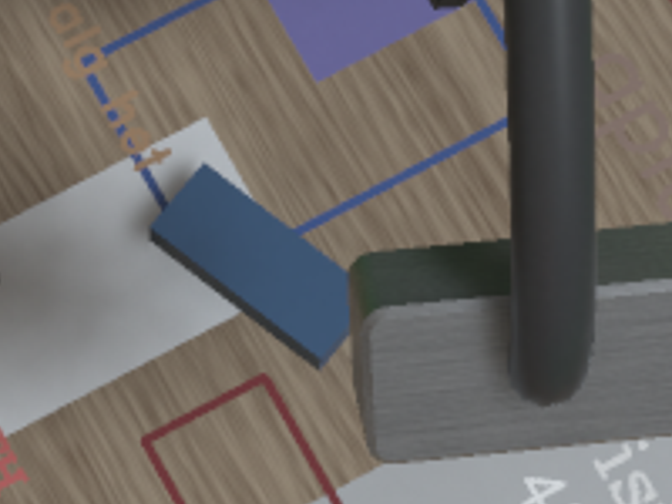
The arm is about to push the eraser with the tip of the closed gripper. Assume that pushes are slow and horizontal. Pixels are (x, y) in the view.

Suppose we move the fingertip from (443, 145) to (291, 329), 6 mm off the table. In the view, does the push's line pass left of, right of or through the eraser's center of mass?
Right of it

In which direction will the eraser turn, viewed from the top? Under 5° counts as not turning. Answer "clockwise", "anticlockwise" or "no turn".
clockwise
